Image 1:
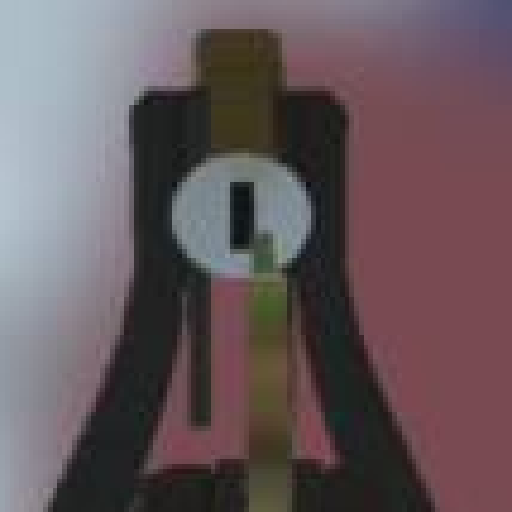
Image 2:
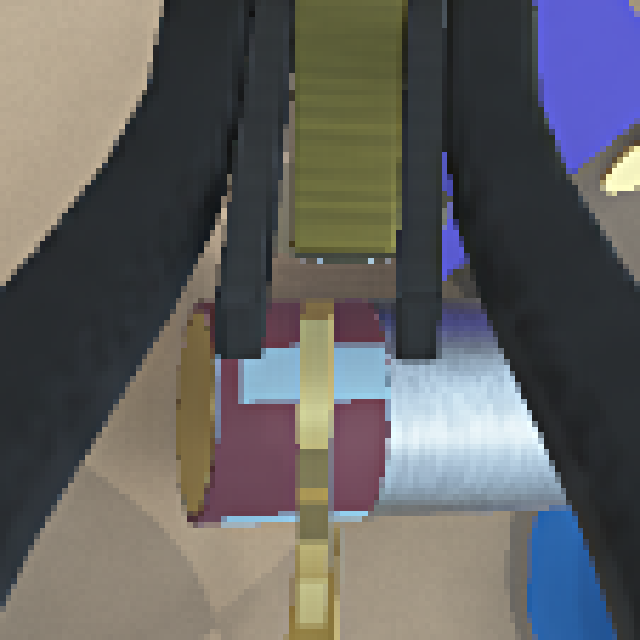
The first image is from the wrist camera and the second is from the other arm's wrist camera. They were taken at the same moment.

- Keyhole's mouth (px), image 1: (241,216)
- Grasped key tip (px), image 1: (261,251)
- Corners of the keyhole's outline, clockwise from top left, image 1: (228,181), (254,181), (254,251), (229,251)
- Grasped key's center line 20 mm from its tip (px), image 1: (264,356)
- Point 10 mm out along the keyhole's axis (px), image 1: (243,262)
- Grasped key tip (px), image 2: (317,310)
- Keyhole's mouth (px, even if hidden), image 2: (347,205)
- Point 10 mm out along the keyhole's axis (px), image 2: (343,339)
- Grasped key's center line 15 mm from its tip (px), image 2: (314,500)
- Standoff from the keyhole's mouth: 0.79 cm
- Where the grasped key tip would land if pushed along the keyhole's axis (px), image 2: (320,204)
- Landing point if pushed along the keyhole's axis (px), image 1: (259,216)
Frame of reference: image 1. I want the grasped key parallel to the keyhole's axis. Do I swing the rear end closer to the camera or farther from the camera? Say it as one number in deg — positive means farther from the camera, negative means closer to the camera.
0
